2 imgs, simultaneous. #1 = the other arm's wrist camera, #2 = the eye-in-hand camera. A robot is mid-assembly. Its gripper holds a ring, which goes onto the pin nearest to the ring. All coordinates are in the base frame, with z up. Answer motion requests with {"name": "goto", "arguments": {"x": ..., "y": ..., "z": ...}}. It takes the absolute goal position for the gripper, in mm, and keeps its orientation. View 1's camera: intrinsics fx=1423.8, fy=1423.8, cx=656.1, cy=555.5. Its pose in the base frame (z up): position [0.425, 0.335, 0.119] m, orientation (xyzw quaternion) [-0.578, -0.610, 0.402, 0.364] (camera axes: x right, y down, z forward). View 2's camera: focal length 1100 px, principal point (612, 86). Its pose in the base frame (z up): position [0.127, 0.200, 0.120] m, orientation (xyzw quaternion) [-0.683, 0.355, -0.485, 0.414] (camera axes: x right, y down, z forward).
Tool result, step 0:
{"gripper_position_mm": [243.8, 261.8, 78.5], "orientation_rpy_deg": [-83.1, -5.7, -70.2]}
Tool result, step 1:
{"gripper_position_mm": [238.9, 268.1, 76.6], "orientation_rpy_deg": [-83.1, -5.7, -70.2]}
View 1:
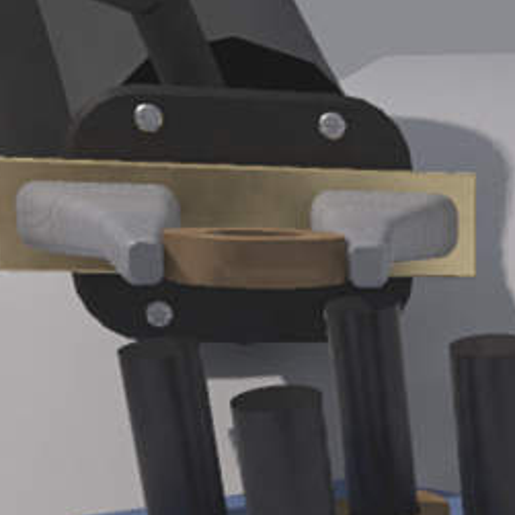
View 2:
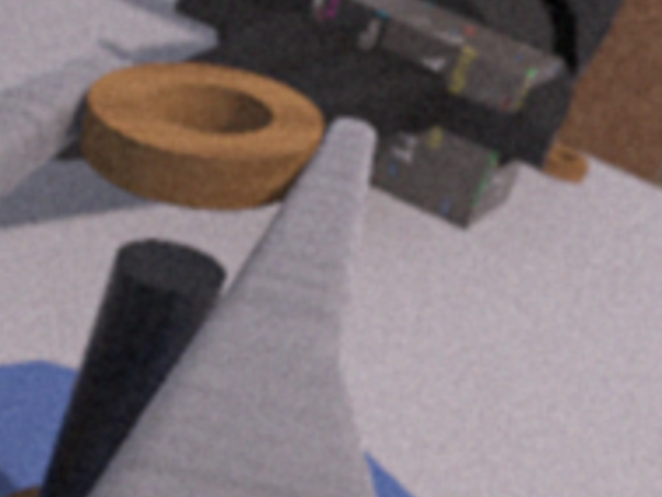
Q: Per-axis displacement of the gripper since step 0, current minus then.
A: [-4.9, 6.3, -1.9]
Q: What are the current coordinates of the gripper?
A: [238.9, 268.1, 76.6]
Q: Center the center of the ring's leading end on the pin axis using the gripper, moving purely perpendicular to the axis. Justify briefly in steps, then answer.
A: Now at [238.9, 268.1, 76.6]
Move by [4.8, 2.1, 0.0]
x: 238.9 + 4.8 = 243.7
y: 268.1 + 2.1 = 270.2
z: 76.6 + 0.0 = 76.6
=> {"name": "goto", "arguments": {"x": 243.7, "y": 270.2, "z": 76.6}}
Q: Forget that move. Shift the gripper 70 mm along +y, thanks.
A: {"name": "goto", "arguments": {"x": 238.9, "y": 338.1, "z": 76.6}}
